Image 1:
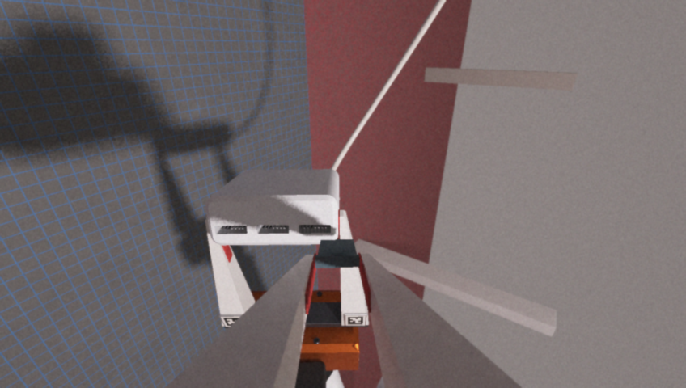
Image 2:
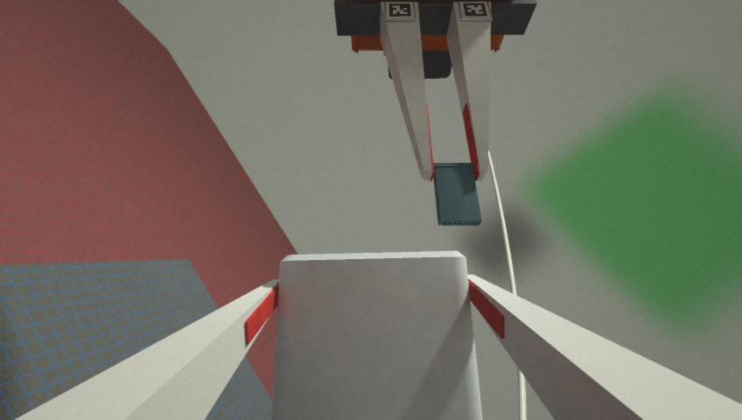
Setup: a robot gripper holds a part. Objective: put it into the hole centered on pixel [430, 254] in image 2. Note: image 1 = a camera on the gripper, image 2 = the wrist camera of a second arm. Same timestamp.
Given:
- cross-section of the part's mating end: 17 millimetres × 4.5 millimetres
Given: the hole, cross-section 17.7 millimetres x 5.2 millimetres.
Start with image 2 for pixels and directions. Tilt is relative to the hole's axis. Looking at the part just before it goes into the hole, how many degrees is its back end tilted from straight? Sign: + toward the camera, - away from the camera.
-12°
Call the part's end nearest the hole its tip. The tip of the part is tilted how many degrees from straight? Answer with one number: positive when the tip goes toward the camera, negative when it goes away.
+12°
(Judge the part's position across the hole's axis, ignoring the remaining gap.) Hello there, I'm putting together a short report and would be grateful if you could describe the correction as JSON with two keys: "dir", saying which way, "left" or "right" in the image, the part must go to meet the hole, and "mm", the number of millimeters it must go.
{"dir": "left", "mm": 12.6}
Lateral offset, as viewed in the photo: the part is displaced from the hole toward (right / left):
Right
